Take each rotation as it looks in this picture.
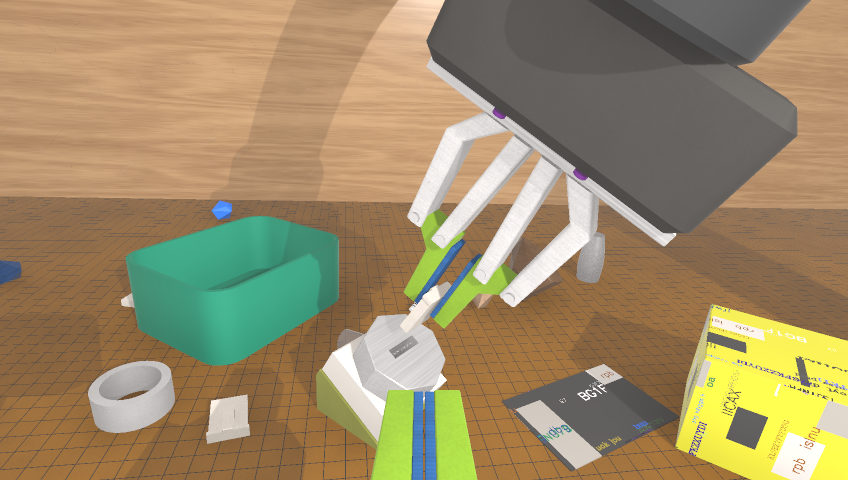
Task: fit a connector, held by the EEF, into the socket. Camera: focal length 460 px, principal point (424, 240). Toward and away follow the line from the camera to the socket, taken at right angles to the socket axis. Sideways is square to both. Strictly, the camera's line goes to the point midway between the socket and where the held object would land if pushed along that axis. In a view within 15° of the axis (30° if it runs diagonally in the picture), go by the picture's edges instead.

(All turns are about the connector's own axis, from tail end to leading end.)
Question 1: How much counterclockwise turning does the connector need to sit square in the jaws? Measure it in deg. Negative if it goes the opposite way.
7
